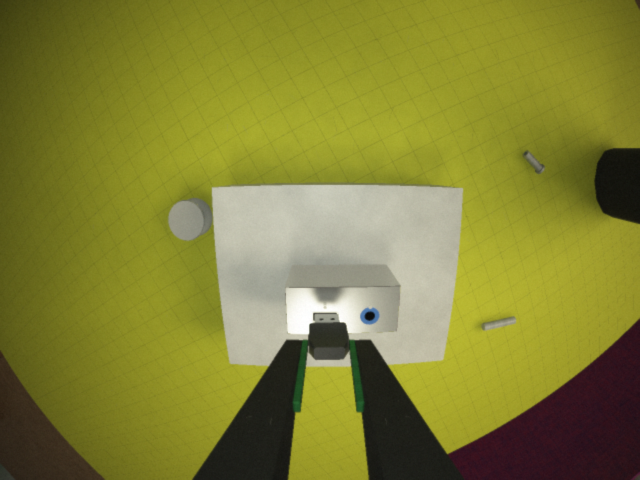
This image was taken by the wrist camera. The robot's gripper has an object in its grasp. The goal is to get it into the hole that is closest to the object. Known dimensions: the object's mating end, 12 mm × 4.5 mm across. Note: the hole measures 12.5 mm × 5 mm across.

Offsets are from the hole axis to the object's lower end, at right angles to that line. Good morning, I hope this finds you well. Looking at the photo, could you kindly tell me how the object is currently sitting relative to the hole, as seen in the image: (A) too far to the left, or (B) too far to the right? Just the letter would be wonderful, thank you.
B
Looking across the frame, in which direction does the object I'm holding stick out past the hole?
To the right.
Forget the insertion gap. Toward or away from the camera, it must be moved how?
Away from the camera
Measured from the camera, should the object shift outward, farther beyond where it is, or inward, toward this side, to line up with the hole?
Outward
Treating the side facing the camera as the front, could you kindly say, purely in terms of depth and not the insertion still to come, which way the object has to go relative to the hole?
Toward the back
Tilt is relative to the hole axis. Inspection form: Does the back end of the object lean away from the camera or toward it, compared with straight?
The back end leans 2° away from the camera.
